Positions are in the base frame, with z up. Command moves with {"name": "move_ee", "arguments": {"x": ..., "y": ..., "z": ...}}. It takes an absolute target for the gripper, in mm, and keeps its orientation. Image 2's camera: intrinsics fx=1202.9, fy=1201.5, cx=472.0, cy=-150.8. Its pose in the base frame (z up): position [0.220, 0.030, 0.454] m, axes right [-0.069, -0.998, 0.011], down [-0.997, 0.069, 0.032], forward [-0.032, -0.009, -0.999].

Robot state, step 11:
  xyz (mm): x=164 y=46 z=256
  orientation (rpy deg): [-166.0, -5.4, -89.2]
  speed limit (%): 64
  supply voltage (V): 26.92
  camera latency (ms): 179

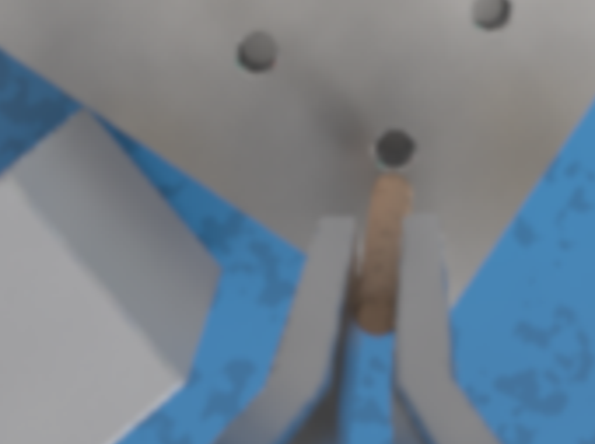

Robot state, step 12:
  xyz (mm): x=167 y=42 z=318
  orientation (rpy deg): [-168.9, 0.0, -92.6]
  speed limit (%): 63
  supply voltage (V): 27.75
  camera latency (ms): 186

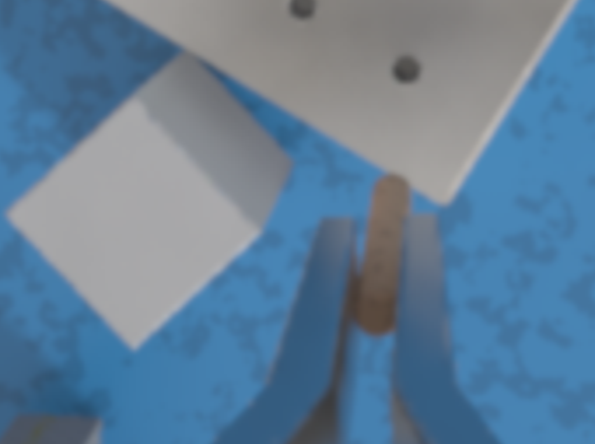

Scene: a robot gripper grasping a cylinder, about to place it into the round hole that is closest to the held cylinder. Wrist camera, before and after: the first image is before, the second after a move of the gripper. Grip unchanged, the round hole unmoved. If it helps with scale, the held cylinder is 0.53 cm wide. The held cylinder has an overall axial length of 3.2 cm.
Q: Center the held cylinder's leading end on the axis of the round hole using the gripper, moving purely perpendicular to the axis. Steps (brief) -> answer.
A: Now at x=167 y=42 z=318
Move by x=2 y=1 z=0
x: 167 + 2 = 169
y: 42 + 1 = 43
z: 318 + 0 = 318
Answer: {"name": "move_ee", "arguments": {"x": 169, "y": 43, "z": 318}}
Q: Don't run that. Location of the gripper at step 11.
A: x=164 y=46 z=256
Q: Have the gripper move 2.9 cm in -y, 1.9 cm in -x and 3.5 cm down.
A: {"name": "move_ee", "arguments": {"x": 148, "y": 13, "z": 283}}
